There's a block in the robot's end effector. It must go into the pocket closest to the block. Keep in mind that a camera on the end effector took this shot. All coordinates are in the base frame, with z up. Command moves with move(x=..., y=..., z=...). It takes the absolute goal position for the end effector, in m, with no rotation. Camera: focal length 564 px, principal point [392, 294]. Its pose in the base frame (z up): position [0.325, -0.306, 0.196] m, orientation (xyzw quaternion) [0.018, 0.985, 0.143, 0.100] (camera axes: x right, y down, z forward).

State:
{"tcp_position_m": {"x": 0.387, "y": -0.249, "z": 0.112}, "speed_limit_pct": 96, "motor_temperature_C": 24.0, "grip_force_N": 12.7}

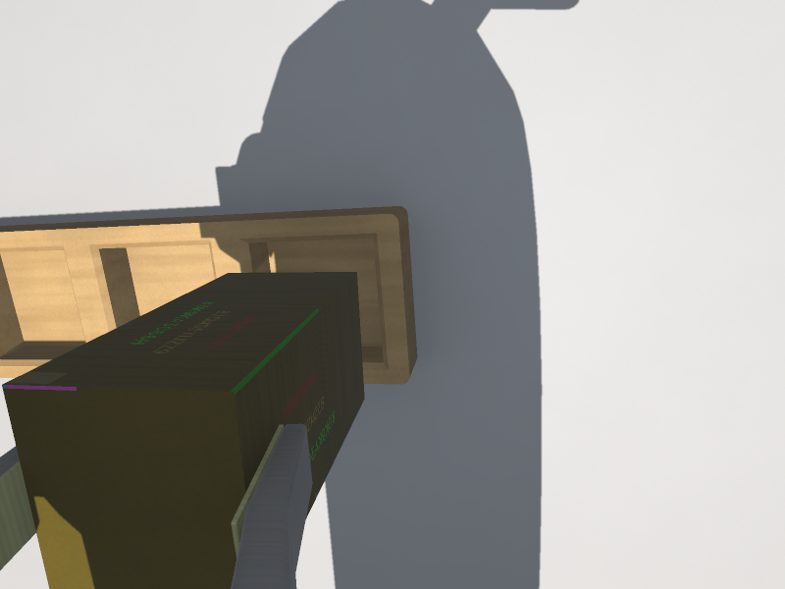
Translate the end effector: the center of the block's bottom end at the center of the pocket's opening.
move(x=0.389, y=-0.251, z=0.088)
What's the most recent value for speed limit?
96%
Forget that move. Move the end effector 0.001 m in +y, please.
move(x=0.387, y=-0.248, z=0.112)
